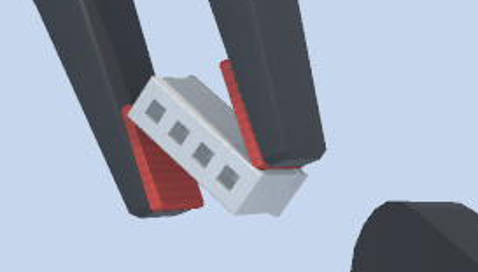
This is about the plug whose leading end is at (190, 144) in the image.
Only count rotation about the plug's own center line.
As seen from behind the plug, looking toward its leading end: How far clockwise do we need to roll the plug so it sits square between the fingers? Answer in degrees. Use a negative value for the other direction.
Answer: -32
